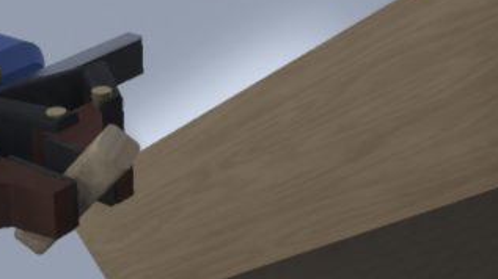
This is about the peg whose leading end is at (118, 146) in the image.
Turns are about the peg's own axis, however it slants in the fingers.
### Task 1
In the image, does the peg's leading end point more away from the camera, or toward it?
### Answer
Toward
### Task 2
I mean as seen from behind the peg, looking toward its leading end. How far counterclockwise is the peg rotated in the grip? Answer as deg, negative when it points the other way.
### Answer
-23
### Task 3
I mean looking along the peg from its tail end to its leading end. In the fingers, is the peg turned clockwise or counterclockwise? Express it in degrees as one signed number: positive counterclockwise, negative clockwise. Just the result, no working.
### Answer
-23
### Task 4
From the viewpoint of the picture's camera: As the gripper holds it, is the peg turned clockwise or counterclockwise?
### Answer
Counterclockwise
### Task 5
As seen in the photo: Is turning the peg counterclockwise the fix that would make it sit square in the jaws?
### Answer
No
